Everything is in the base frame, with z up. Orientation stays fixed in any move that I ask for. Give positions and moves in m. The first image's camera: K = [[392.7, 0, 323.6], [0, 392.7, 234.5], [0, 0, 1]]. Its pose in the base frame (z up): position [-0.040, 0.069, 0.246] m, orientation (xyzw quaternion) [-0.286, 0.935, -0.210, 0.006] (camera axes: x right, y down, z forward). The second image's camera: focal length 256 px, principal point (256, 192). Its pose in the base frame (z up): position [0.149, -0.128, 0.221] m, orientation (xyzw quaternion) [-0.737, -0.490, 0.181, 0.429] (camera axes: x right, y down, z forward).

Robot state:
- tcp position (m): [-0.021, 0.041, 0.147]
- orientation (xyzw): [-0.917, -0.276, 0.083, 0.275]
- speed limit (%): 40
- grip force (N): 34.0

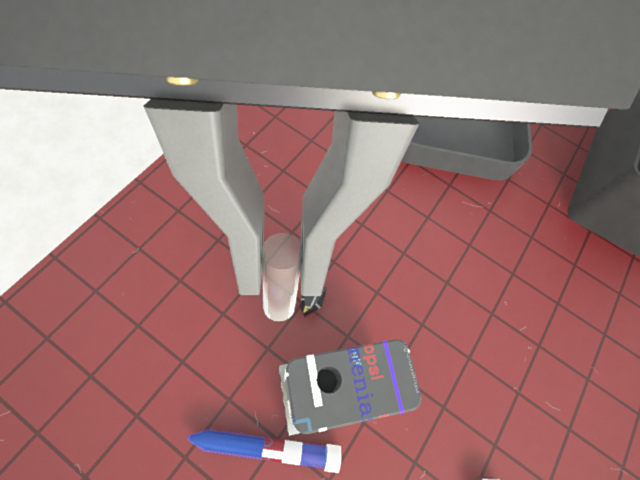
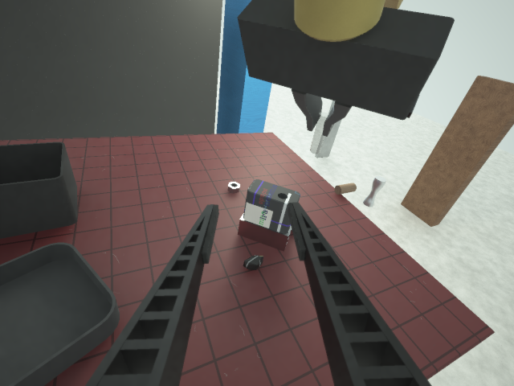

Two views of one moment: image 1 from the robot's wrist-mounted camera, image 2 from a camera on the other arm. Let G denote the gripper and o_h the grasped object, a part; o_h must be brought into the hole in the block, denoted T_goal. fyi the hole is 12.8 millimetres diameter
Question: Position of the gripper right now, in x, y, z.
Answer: [-0.021, 0.041, 0.147]
